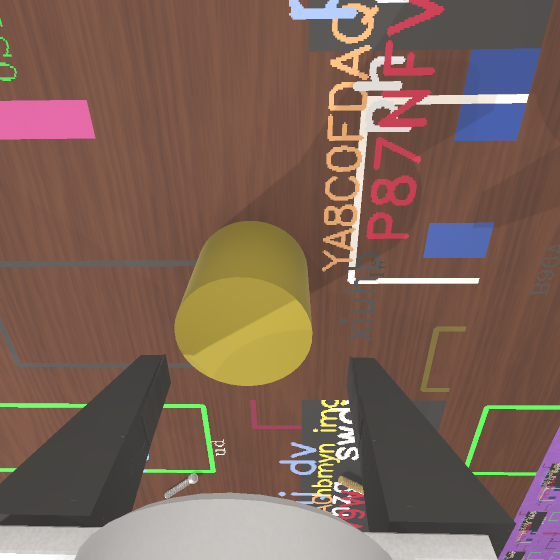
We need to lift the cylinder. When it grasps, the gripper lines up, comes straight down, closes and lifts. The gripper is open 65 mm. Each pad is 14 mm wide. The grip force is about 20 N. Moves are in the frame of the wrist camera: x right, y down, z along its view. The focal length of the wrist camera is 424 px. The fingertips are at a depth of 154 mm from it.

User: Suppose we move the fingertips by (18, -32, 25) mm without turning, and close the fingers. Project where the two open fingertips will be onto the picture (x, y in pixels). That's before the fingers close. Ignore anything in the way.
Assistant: (226, 280) and (381, 282)

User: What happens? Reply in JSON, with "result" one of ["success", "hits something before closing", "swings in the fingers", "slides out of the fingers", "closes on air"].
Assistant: {"result": "hits something before closing"}

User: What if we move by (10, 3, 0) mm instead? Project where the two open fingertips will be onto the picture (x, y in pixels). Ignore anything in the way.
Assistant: (195, 375) and (374, 378)

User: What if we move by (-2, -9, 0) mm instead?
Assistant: (163, 344) and (343, 346)

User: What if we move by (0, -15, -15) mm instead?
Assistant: (156, 331) and (355, 333)

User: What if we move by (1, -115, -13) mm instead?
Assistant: (162, 31) and (357, 31)

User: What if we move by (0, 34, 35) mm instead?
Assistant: (189, 427) and (335, 429)

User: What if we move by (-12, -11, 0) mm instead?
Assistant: (136, 339) and (314, 341)

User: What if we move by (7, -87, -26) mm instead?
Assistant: (168, 98) and (384, 99)
